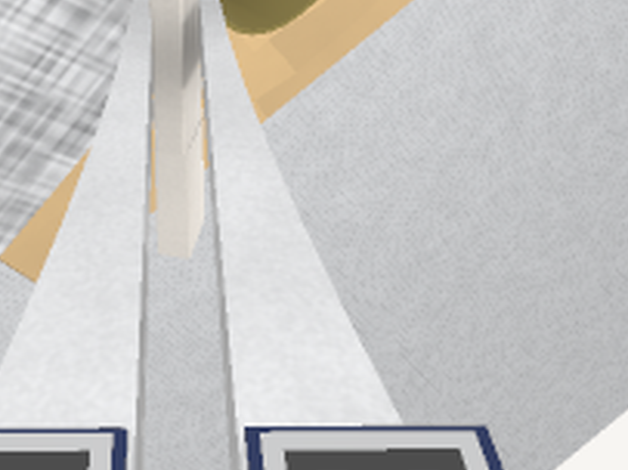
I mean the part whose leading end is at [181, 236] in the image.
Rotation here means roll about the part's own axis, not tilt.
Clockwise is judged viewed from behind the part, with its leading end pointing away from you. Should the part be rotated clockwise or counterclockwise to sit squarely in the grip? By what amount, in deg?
15° counterclockwise
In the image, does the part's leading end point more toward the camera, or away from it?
Away
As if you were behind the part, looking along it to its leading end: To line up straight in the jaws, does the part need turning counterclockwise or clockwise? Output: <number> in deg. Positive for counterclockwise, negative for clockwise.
15
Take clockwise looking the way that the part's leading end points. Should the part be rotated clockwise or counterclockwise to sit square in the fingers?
Counterclockwise
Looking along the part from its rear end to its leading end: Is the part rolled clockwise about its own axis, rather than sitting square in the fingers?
Yes
